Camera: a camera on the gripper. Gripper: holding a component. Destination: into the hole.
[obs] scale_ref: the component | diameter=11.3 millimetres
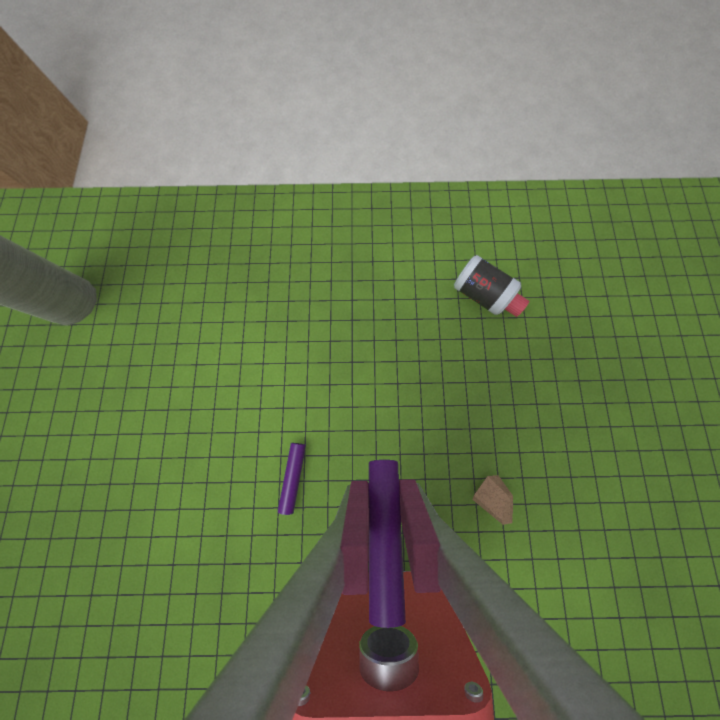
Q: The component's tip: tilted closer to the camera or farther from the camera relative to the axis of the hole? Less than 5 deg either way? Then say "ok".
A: Closer
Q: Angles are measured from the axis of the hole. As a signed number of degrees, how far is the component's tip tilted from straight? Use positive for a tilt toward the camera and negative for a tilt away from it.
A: +14°
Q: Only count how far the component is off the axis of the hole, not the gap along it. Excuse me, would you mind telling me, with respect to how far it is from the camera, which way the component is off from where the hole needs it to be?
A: Too far from the camera
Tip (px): (387,621)
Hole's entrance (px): (388,641)
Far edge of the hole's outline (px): (388,627)
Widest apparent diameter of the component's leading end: 36 px
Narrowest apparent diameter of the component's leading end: 12 px
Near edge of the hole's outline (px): (388,657)
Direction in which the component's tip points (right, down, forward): [0.01, 0.90, -0.44]
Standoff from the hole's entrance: 4 mm
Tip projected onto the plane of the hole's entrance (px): (387,634)
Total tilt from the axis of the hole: 14 deg
